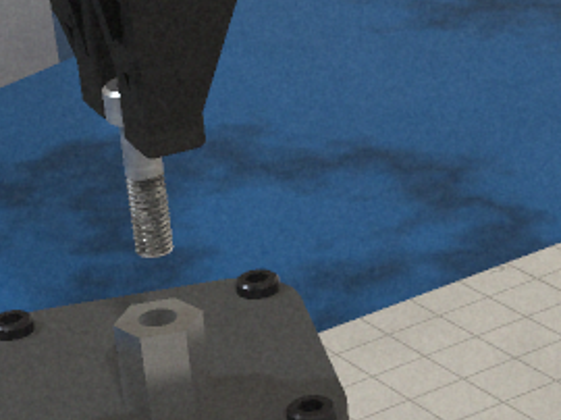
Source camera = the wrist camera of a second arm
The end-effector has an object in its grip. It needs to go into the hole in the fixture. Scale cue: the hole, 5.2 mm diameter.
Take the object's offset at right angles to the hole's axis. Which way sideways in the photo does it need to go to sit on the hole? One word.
left
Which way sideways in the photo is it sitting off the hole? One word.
right
